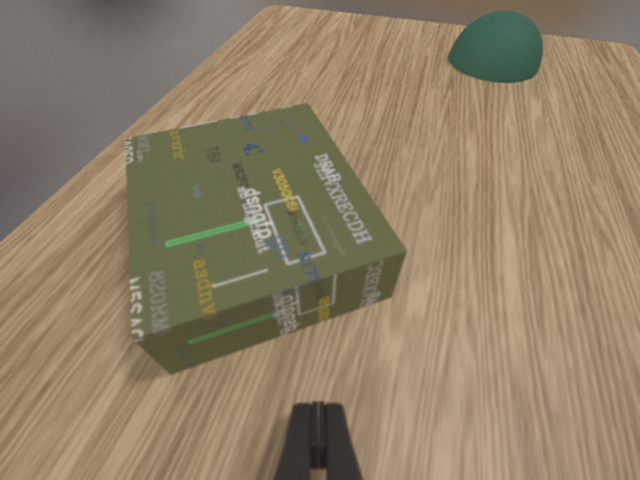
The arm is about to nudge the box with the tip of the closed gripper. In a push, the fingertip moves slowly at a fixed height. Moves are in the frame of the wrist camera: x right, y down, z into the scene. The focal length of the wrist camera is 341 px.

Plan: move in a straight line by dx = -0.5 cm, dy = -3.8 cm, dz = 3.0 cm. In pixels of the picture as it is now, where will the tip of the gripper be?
(306, 277)

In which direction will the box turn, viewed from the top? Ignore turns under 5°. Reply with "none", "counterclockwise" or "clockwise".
counterclockwise
